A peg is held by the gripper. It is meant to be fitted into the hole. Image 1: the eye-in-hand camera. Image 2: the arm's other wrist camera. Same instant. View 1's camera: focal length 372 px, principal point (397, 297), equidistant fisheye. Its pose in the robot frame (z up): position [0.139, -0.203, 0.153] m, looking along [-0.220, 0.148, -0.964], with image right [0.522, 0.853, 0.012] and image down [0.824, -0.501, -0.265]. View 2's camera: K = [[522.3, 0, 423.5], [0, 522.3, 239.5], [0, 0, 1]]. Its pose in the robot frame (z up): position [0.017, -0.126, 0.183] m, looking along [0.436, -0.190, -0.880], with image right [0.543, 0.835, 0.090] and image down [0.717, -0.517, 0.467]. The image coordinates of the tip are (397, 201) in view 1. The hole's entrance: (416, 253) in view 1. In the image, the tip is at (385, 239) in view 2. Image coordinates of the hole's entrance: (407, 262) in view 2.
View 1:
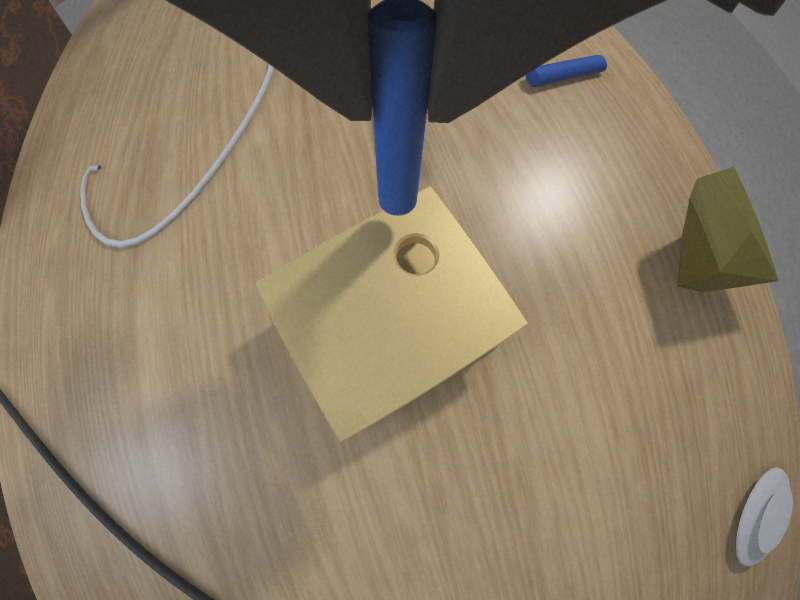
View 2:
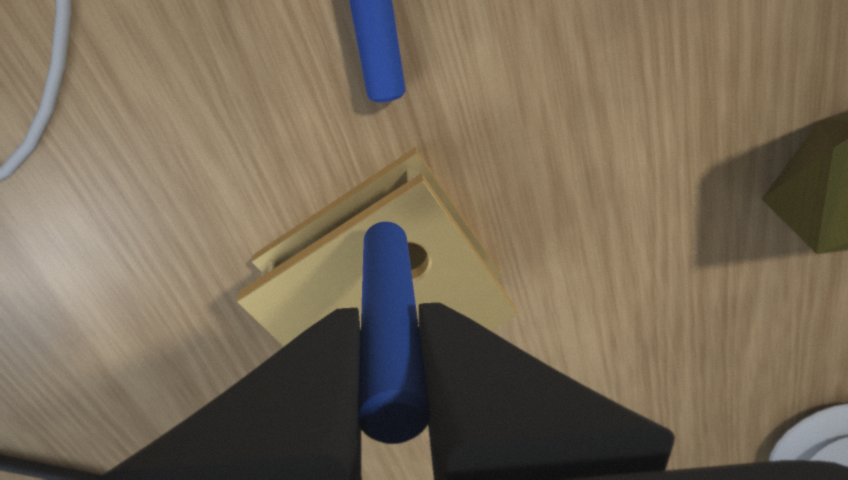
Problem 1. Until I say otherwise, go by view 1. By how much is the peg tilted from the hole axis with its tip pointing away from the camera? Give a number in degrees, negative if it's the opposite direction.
-1

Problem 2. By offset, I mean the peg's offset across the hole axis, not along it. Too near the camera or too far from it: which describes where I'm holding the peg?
Too far from it.
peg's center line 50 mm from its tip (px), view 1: (400, 98)
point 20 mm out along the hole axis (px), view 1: (420, 230)
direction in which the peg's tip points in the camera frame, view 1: [-0.01, 0.28, 0.96]
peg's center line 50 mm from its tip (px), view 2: (390, 337)
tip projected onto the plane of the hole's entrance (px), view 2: (384, 223)
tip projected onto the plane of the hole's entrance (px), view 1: (397, 215)
